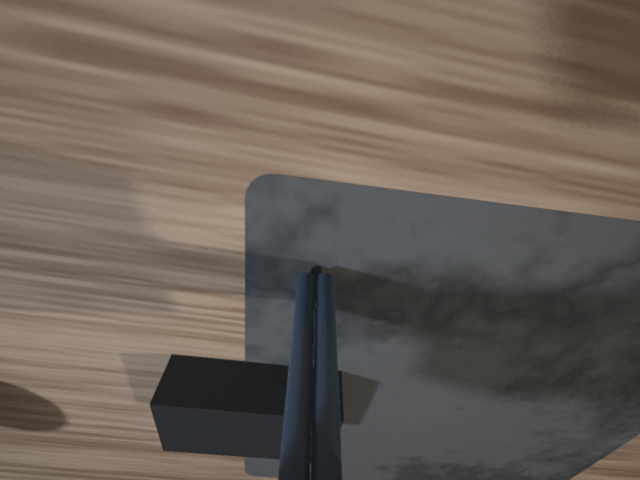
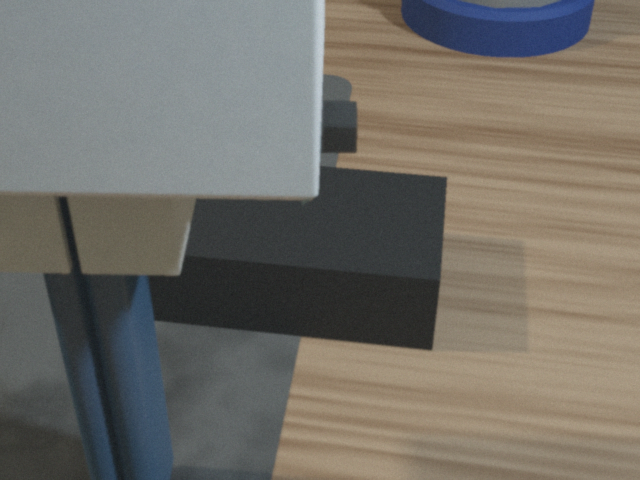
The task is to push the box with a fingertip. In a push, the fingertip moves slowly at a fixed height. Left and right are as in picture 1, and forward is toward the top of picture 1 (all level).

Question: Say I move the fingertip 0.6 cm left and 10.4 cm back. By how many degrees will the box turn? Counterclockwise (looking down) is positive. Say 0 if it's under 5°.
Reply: -47

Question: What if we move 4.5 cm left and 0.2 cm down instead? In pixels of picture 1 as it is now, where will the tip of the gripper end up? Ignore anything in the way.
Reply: (211, 287)

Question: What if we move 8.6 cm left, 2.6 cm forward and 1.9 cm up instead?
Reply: (49, 274)
